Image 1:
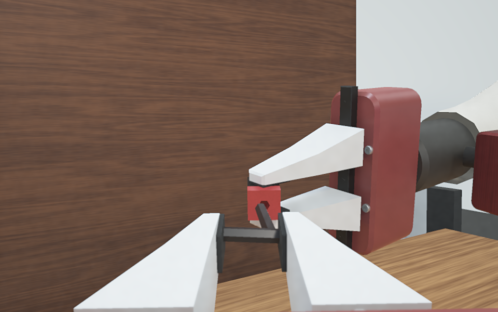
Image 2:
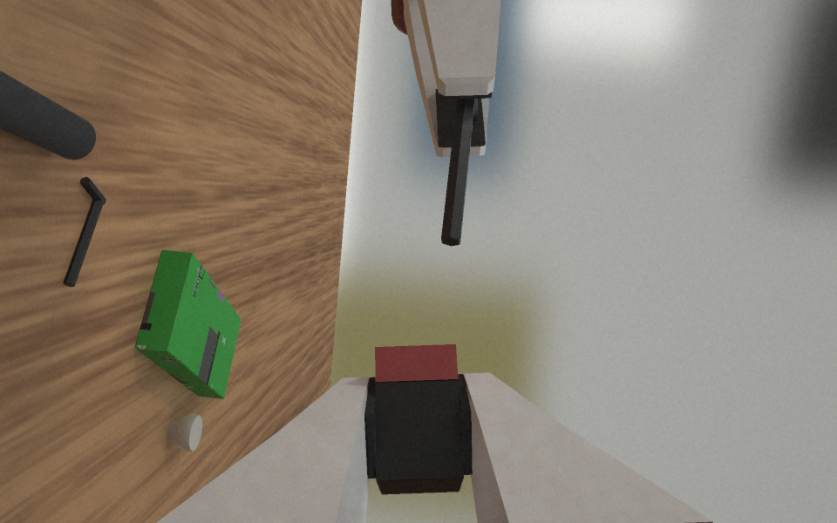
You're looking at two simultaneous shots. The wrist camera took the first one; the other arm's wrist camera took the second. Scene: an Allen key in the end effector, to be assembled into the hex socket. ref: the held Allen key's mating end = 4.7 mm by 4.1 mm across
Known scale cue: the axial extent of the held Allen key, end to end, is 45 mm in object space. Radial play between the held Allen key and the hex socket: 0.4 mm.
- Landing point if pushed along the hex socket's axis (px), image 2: (457, 361)
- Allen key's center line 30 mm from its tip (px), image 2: (463, 124)
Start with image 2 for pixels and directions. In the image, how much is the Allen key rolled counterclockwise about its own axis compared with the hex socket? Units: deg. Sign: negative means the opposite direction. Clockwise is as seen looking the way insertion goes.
-4
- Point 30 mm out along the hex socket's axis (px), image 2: (411, 223)
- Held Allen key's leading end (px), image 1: (260, 208)
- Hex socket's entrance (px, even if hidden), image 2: (416, 358)
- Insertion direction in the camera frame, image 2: [0.03, 0.90, -0.44]
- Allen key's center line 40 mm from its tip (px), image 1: (270, 233)
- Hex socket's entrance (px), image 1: (264, 205)
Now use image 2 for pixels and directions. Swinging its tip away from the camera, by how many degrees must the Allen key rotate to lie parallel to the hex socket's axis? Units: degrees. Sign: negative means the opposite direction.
-3
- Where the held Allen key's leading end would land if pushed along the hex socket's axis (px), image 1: (258, 188)
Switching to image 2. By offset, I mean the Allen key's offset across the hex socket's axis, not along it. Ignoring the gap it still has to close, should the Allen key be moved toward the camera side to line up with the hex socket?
Yes
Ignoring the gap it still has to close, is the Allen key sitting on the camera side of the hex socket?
No
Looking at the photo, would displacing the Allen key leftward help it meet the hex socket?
Yes
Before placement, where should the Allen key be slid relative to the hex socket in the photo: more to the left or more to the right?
It should be slid more to the left.
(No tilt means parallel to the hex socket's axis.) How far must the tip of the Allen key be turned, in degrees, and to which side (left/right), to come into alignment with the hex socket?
9 degrees, right
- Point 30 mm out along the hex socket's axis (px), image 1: (266, 230)
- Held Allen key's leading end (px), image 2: (450, 242)
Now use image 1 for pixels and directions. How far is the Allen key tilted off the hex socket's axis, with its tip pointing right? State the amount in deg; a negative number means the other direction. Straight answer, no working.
-4
